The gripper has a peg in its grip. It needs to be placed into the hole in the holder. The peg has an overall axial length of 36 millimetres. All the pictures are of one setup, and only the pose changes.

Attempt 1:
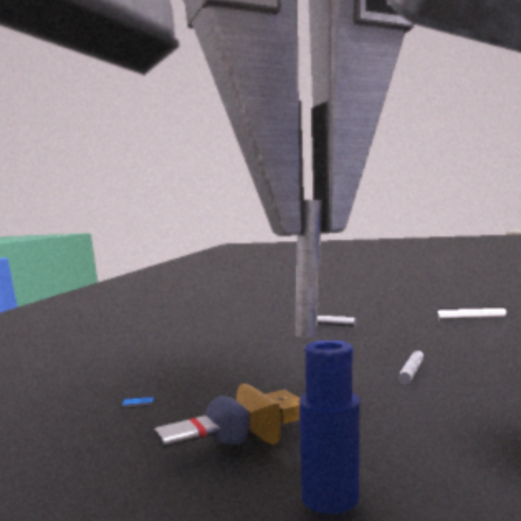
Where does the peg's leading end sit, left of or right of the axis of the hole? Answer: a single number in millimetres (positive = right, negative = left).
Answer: -6.3
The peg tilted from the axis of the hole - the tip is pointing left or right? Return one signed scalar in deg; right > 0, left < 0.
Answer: -3
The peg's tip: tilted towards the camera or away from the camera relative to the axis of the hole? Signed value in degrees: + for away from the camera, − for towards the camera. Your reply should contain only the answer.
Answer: -2
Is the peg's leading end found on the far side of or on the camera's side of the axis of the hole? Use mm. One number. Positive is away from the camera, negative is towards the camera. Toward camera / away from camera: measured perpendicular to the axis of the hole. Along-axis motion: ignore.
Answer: 6.8

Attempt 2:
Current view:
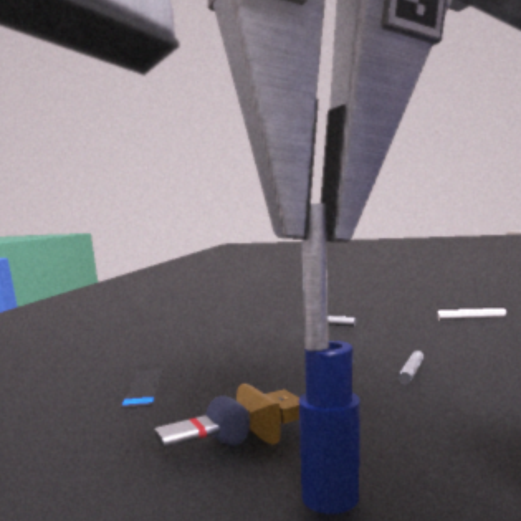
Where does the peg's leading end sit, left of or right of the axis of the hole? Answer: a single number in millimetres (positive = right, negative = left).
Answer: -3.2
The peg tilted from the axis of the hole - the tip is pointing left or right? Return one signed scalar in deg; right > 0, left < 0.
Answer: 1
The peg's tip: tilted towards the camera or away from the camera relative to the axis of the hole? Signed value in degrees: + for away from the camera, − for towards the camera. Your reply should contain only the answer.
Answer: -5
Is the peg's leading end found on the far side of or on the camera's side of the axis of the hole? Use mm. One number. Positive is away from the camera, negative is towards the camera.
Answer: -2.8

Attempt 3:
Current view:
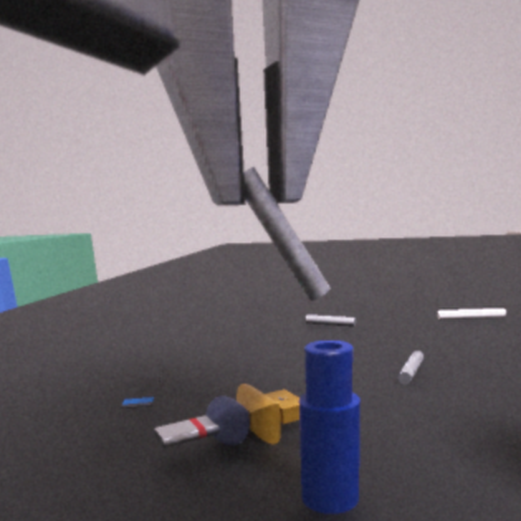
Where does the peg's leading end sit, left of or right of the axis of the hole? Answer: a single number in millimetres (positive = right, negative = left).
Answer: -2.1
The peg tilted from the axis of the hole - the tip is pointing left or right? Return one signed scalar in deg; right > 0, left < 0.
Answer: 31
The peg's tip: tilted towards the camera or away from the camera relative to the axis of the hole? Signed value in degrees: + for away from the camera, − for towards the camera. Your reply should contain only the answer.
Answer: 4
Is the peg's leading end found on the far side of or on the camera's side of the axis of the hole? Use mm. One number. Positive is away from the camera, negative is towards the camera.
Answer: 3.3

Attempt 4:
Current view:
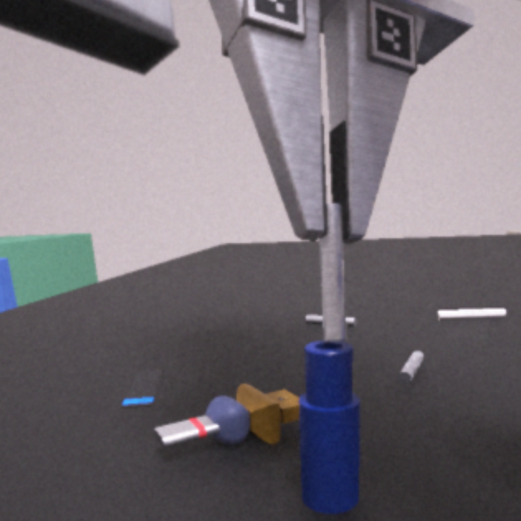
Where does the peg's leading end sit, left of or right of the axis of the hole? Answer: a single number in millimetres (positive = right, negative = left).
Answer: 1.8
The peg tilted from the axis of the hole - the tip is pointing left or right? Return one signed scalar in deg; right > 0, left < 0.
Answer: 2
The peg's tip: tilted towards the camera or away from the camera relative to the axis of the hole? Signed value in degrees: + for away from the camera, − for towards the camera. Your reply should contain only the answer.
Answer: -18
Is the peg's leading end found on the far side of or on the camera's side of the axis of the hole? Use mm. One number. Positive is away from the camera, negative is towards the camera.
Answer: 1.0

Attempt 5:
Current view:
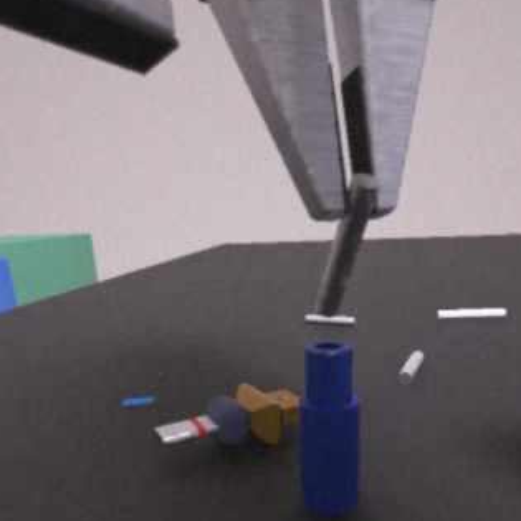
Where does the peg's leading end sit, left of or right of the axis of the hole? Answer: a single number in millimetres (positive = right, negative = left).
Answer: -0.5
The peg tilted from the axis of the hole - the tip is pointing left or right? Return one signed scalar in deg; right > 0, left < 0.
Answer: -14
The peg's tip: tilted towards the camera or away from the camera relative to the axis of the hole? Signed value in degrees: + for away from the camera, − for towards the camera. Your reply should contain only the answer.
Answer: 29
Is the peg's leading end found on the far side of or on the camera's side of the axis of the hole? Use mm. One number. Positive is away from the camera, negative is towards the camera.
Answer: -0.3
